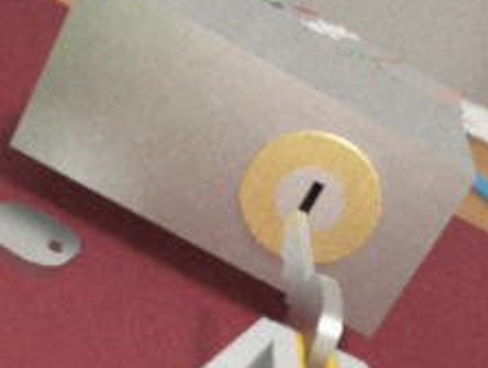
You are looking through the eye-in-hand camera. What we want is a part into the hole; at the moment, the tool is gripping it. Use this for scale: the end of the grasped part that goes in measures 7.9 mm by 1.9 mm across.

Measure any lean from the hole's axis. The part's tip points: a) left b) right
a

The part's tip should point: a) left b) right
b

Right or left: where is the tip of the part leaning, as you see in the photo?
left

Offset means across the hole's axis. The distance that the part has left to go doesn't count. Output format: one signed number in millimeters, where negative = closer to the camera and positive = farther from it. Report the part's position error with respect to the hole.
-1

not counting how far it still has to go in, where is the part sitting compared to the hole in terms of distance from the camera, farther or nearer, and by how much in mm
nearer, 1 mm

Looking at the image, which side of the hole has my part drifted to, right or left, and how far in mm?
Left, 2 mm

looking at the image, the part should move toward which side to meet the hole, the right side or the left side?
the right side

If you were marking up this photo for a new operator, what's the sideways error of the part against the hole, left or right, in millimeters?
Left, 2 mm
